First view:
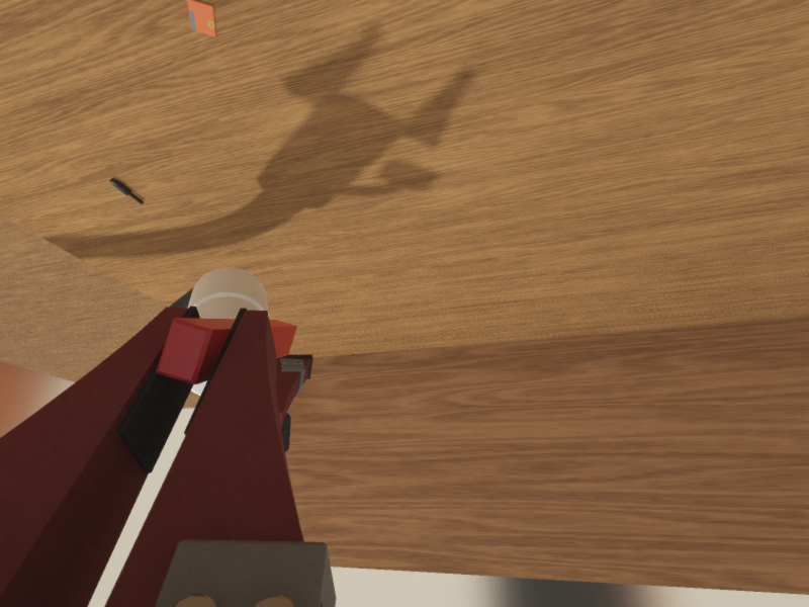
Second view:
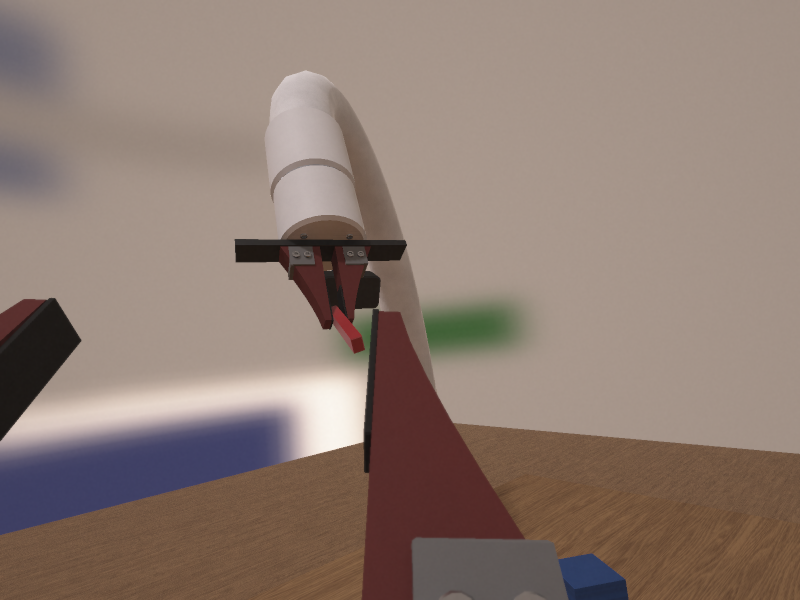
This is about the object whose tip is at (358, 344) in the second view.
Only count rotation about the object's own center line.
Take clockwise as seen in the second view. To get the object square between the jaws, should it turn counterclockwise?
no
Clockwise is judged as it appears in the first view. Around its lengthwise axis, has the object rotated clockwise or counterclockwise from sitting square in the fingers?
clockwise
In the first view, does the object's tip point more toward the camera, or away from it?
away
